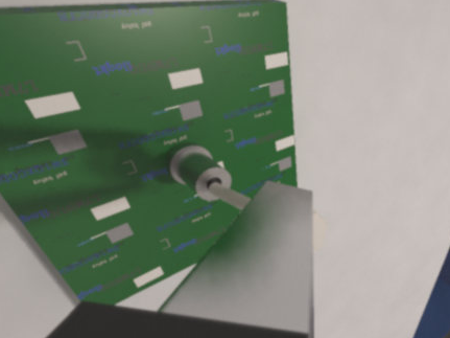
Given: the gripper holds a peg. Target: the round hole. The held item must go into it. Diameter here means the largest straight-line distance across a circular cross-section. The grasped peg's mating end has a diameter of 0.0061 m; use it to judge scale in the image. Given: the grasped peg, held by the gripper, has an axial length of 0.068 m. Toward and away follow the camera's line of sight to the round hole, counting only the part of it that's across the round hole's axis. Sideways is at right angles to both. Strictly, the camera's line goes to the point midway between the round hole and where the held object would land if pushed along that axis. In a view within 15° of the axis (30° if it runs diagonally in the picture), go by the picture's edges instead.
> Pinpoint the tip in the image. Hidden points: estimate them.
[214, 188]
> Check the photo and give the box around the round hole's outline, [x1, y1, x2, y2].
[206, 177, 221, 191]
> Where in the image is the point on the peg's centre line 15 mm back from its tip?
[231, 196]
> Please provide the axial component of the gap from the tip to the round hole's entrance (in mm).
3 mm
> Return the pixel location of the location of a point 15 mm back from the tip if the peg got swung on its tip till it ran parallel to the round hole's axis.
[230, 202]
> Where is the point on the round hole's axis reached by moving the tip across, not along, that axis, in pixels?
[217, 187]
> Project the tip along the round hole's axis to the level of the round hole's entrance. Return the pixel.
[210, 185]
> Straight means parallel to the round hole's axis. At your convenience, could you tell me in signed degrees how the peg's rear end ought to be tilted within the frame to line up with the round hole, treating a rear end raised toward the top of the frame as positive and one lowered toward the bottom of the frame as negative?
-8°
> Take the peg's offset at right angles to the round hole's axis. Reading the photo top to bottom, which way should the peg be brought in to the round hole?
Toward the top
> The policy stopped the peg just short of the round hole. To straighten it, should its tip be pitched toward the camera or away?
Its tip should be pitched toward the camera.
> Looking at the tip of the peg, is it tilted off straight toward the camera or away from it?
Away
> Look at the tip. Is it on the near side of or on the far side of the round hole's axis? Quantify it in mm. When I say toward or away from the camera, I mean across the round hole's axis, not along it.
Near side, 1 mm
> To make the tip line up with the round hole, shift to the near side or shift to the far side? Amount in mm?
Far side, 1 mm
